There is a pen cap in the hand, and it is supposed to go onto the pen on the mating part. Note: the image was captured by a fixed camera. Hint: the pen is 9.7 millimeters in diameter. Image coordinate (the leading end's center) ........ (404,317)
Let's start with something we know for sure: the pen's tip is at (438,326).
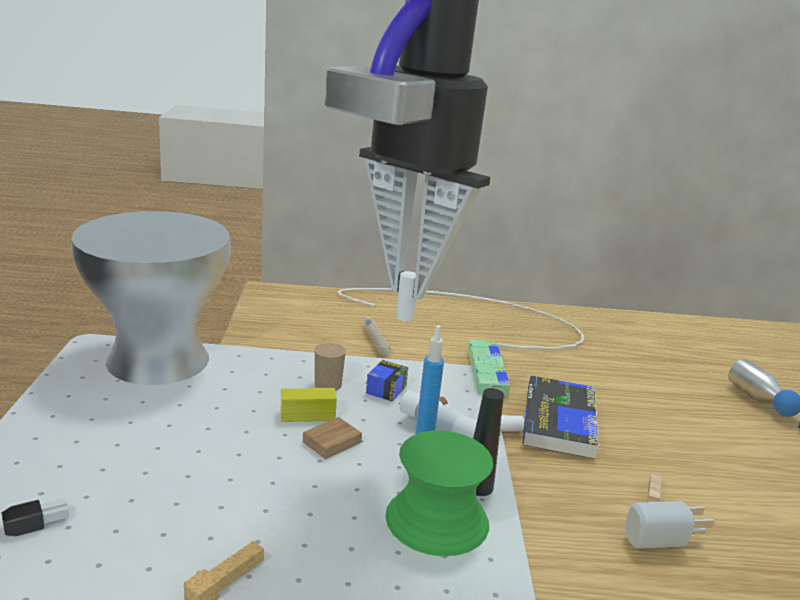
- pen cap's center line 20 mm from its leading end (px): (407,291)
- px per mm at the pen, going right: 1.4
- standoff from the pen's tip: 1.2 mm
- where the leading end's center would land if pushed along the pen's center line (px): (404,318)

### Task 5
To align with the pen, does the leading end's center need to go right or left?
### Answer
right

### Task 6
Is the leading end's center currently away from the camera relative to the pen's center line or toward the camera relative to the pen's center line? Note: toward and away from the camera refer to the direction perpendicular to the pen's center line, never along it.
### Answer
away

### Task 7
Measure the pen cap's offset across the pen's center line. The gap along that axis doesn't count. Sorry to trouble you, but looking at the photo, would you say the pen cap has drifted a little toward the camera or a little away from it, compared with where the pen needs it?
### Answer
away

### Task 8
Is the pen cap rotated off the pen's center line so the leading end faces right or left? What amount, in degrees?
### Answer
0°

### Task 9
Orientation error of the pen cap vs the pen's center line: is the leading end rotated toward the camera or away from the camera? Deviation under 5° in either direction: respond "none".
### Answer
none

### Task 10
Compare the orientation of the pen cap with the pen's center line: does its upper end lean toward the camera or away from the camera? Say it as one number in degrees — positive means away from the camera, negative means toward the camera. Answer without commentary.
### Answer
+1
